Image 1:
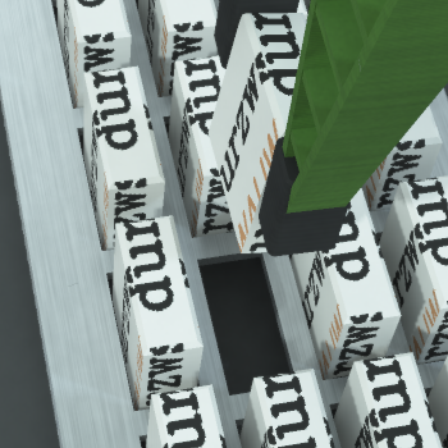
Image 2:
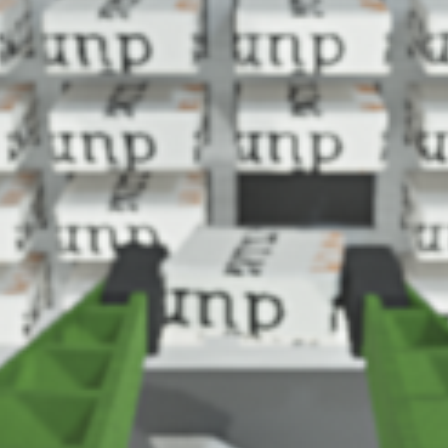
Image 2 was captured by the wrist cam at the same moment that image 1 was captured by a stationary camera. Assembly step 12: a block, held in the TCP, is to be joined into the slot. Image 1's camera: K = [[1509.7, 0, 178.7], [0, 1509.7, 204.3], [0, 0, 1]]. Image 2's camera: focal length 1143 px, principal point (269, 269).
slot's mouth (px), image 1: (245, 320)
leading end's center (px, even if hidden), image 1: (252, 193)
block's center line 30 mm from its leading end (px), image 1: (290, 78)
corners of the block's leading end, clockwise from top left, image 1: (213, 139), (260, 138), (293, 249), (244, 252)
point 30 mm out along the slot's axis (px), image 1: (261, 244)
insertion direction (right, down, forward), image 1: [-0.06, 0.52, 0.85]
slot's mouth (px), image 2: (306, 199)
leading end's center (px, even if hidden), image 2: (268, 258)
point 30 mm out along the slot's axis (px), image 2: (312, 248)
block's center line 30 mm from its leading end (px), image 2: (249, 300)
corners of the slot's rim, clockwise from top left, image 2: (235, 169), (378, 168), (376, 228), (235, 229)
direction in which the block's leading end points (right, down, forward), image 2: [0.10, -0.23, 0.97]
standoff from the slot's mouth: 34.5 mm
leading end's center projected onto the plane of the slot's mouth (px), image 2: (267, 200)
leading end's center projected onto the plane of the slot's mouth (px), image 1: (235, 284)
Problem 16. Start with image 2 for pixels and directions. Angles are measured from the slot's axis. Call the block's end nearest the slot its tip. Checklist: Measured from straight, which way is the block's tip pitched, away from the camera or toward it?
The tip is pitched 8° away from the camera.
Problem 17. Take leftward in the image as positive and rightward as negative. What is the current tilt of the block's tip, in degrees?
-6°
